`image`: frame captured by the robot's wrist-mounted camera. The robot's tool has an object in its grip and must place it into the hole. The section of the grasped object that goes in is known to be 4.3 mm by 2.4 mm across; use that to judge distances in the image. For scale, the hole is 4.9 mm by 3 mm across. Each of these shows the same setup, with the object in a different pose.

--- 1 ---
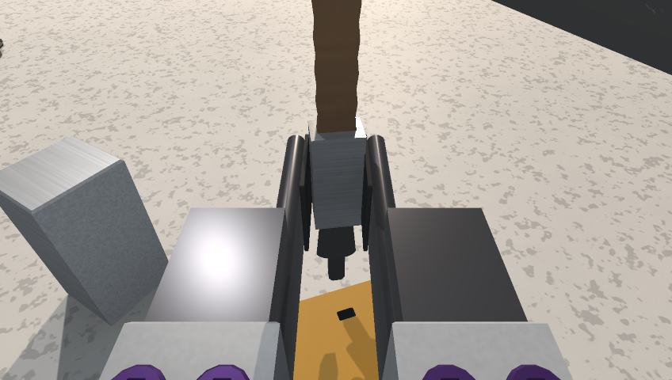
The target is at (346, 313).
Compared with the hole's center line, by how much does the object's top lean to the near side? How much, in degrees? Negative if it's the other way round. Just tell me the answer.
0.0
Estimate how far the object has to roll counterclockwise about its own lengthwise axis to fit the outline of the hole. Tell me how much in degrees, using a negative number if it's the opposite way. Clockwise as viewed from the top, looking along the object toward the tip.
11.8
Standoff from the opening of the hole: 9.1 mm

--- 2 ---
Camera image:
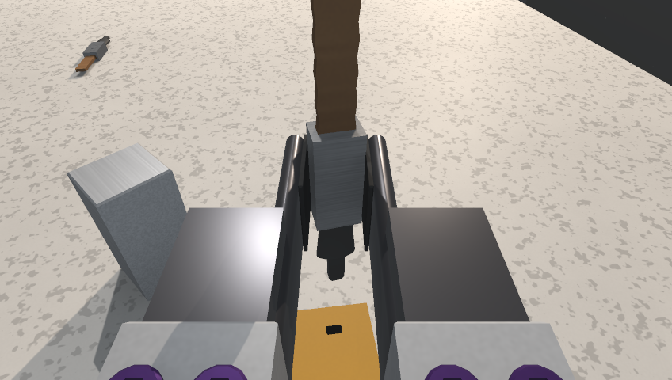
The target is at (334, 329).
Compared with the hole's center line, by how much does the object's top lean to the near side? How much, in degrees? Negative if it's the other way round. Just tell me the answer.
0.0
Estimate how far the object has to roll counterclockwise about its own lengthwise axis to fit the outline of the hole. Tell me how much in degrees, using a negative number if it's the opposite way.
-6.3
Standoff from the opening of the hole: 25.6 mm

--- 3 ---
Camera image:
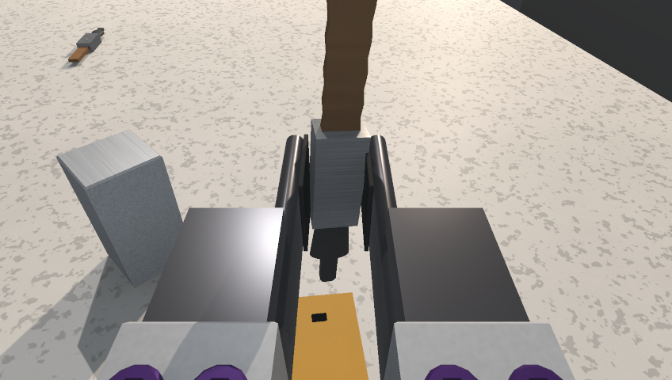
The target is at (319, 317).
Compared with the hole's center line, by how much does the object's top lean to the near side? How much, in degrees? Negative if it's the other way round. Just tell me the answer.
-0.5
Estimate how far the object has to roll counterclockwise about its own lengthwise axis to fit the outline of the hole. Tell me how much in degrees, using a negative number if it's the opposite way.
-2.8
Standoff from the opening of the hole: 24.2 mm

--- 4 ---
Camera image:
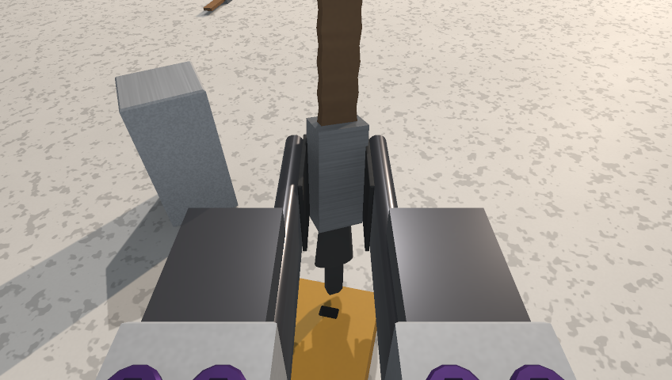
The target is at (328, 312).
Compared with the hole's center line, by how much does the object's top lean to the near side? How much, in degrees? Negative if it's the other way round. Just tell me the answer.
-10.2
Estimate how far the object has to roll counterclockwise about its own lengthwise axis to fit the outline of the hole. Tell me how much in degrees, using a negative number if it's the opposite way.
-35.9
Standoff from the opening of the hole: 1.8 mm

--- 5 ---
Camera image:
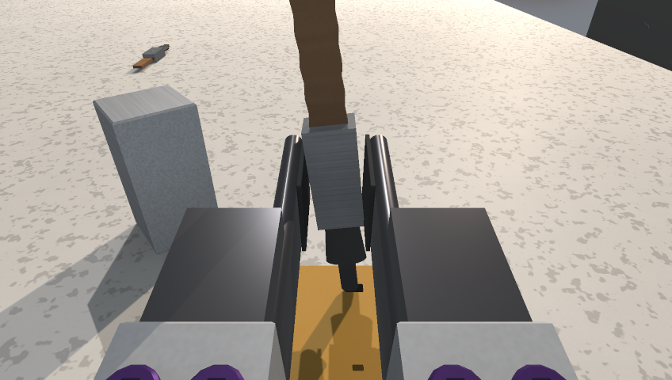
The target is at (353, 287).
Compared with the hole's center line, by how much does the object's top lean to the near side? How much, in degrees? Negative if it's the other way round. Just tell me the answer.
0.6
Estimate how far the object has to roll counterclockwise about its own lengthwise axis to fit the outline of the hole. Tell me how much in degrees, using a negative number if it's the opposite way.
0.0
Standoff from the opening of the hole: 0.5 mm

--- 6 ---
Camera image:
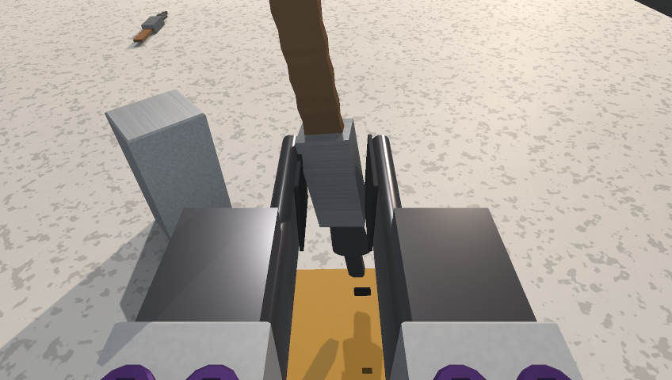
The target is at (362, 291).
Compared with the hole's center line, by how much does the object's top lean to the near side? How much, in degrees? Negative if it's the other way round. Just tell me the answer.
1.3
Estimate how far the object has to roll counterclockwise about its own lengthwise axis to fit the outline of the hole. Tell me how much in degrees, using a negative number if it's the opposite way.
8.6
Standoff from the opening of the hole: 8.5 mm

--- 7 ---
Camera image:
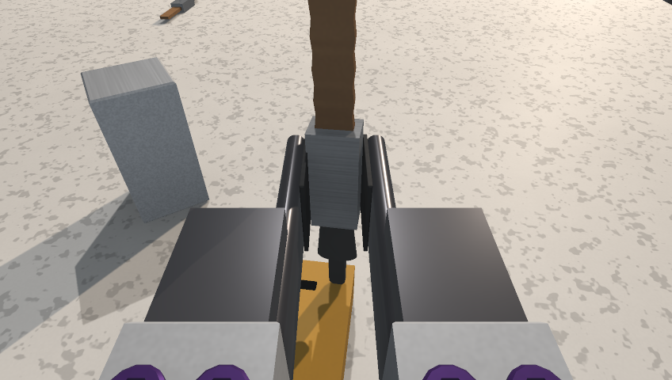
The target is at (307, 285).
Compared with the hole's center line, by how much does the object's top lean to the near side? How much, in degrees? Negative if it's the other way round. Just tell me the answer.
-2.3
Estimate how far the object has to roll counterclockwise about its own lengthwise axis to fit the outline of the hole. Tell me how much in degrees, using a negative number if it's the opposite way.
1.6
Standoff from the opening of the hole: 0.2 mm

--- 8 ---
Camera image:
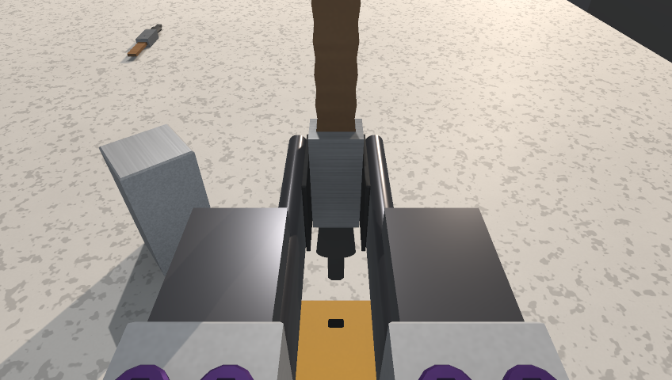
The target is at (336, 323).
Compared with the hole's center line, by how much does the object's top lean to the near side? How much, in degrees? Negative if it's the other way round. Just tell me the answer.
0.0
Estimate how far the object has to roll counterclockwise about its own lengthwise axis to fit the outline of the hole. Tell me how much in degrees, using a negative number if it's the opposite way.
0.0
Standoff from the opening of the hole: 23.4 mm
